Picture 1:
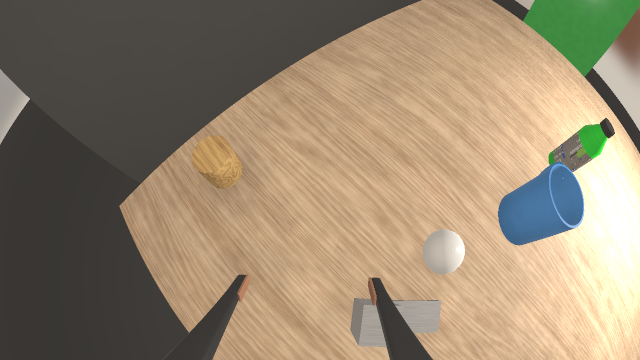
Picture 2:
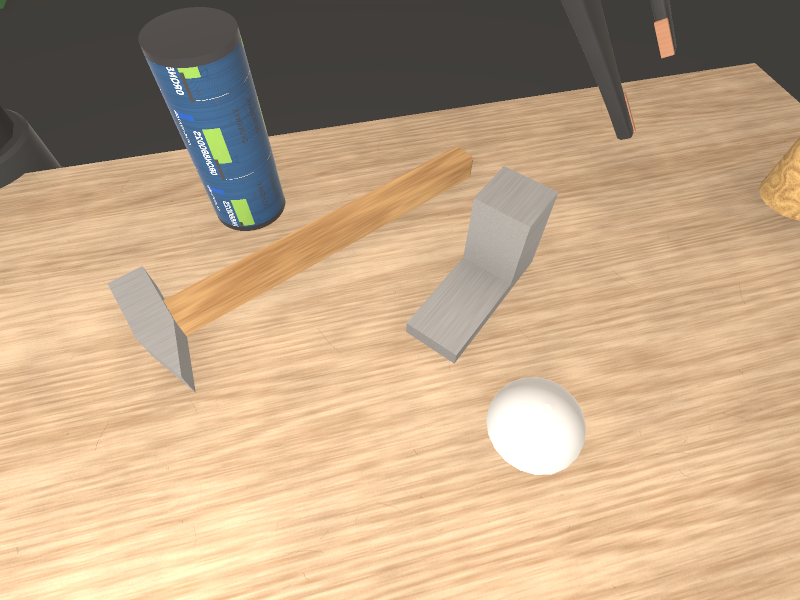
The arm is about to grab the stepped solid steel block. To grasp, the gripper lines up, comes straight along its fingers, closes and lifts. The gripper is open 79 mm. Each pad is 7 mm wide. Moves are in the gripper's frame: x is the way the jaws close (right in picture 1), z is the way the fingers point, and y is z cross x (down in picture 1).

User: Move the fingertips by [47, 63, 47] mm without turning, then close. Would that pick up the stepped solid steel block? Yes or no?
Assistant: Yes

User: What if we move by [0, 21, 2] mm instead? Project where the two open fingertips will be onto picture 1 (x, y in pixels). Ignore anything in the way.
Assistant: [254, 299] and [364, 301]

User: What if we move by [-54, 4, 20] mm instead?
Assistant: [194, 261] and [289, 269]

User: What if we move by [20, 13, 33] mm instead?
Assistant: [286, 269] and [384, 268]

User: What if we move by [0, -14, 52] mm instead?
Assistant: [264, 229] and [359, 230]

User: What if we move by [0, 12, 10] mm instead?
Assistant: [255, 283] and [364, 285]

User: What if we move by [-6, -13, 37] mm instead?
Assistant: [253, 237] and [354, 239]

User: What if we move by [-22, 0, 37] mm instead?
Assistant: [235, 250] and [332, 254]

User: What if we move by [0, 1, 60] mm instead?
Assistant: [267, 240] and [357, 242]
